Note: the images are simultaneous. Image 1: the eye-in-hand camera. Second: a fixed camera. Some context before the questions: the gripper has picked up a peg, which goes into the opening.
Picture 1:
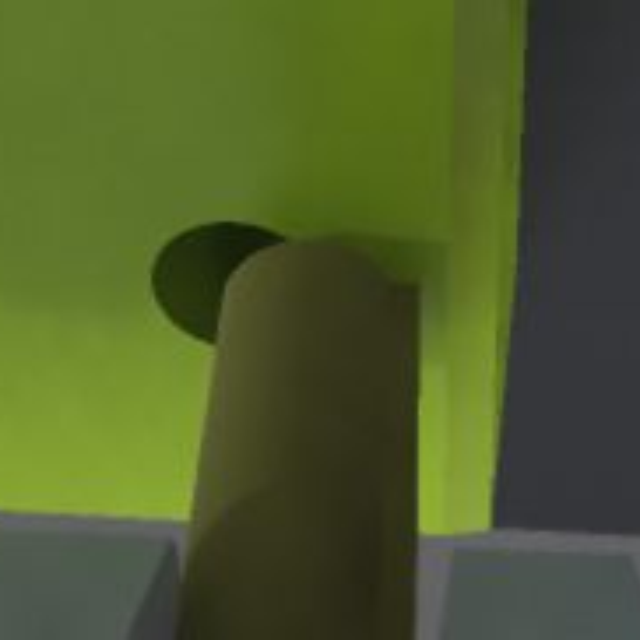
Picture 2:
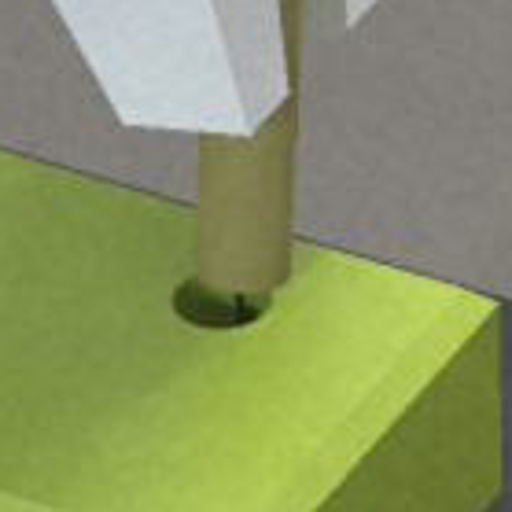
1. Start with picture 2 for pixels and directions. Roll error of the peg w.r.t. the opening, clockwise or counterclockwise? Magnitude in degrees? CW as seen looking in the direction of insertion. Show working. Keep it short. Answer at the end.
Across its tip, its midline runs from (200, 256) to (286, 281)
Matched to the opening, that would run from (200, 256) to (285, 281)
So it's rolled about 1° counterclockwise
Answer: 1° counterclockwise

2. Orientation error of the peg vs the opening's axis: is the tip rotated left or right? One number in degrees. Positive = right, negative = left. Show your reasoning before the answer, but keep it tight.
Tip at (243, 268)
10 mm back along its center line: (247, 148)
If it were straight, that would be at (239, 155)
The difference has a component of 8.6 px right
At about 14.13 px/mm, that's 8.6 / 14.13 = 0.6 mm
Its back end leans asin(0.6 / 10) = 3° that way, so its tip points left
Answer: -3

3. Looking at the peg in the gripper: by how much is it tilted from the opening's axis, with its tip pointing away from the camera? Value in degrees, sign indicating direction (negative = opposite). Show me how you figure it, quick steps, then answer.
Tip at (243, 268)
10 mm back along its center line: (247, 148)
If it were straight, that would be at (239, 155)
The difference has a component of 7.8 px away from the camera
At about 8.05 px/mm, that's 7.8 / 8.05 = 1.0 mm
Its back end leans asin(1.0 / 10) = 6° that way, so its tip points toward the camera
Answer: -6

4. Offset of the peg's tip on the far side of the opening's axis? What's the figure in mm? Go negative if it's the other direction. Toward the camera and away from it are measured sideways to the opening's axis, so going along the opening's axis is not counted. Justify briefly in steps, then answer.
Picture 2: tip at (243, 268), opening at (222, 299)
Picture 1: tip at (308, 303), opening at (237, 288)
Let g be the gap along the axis, d the offset away from picture 2's camera, and s the offset to the right in picture 2
s ≈ 1.6 mm
In picture 2 it looks 2.1 mm out along the axis: 0.81 g + 0.59 d = 2.1
In picture 1 it looks -0.1 mm out along the axis: 0.71 g - 0.5 d + 0.49 s = -0.1
Solving: g = 0.6 mm, d = 2.7 mm
Answer: 2.7
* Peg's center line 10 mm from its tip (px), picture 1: (290, 503)
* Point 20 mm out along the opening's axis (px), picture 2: (214, 70)
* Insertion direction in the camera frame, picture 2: [-0.05, 0.83, 0.55]
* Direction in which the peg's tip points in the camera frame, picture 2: [-0.10, 0.88, 0.46]
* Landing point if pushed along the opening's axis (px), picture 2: (243, 276)
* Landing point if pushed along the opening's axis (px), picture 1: (311, 291)

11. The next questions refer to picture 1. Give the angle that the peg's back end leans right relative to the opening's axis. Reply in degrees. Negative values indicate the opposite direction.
6
